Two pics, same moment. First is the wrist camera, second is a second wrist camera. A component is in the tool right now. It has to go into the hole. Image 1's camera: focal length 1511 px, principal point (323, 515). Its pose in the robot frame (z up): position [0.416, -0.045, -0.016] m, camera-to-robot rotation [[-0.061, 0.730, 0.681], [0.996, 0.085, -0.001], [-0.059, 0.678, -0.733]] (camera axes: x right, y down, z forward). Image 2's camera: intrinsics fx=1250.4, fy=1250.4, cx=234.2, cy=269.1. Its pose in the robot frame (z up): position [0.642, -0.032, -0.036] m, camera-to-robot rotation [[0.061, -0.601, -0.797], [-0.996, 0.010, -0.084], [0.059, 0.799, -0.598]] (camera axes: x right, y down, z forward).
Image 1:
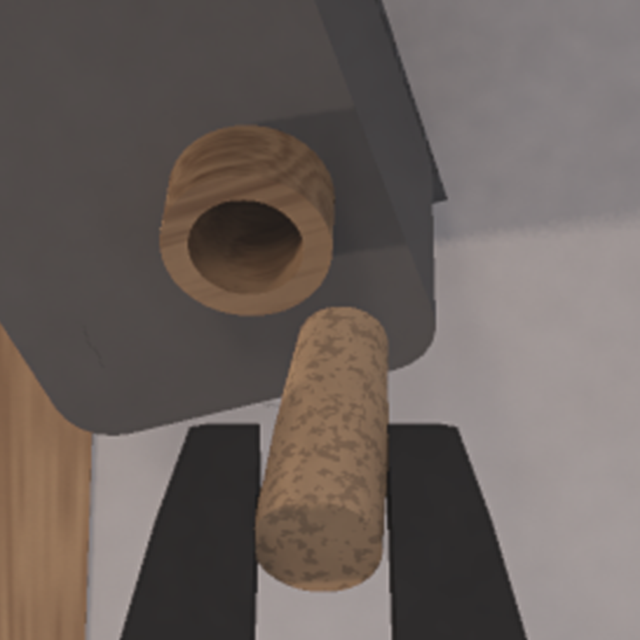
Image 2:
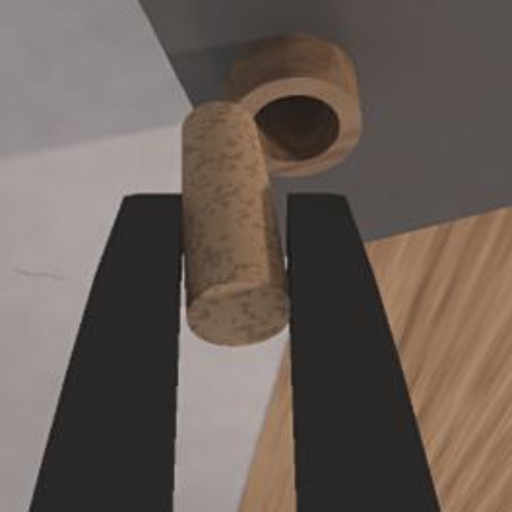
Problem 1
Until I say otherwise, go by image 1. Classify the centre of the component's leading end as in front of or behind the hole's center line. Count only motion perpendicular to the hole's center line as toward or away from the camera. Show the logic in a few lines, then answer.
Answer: Image 1: tip at (343, 342), hole at (245, 248)
Image 2: tip at (218, 128), hole at (295, 129)
Let g be the gap along the axis, d the offset away from image 1's camera, and s the offset to the right in image 1
s ≈ 11.7 mm
In image 1 it looks 9.0 mm out along the axis: 0.61 g + 0.79 d - 0.04 s = 9.0
In image 2 it looks -1.1 mm out along the axis: 0.68 g - 0.72 d - 0.13 s = -1.1
Solving: g = 7.3 mm, d = 6.3 mm
So: Behind
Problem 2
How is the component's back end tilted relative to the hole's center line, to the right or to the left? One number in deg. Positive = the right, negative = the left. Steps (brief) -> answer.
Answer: Tip at (343, 342)
30 mm back along its center line: (318, 533)
If it were straight, that would be at (336, 540)
The difference has a component of 17.9 px to the left
At about 10.11 px/mm, that's 17.9 / 10.11 = 1.8 mm
Its back end leans asin(1.8 / 30) = 3° that way, so its tip points to the right
So: -3
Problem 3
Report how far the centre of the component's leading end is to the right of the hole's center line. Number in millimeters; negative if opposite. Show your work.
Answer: Tip at (343, 342), hole at (245, 248)
Gap along the axis ≈ 7.4 mm
Pushed straight in, it lands at (344, 300)
Its miss has a component of 102.4 px to the right
Scale that way ≈ 8.76 px/mm
Offset = 102.4 / 8.76 = 11.7 mm
So: 11.7
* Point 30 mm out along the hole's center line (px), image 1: (225, 433)
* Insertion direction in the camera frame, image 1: [0.03, -0.73, 0.68]
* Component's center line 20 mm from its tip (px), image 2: (231, 239)
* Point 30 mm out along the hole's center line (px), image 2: (309, 287)
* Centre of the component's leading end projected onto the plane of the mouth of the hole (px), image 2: (217, 93)
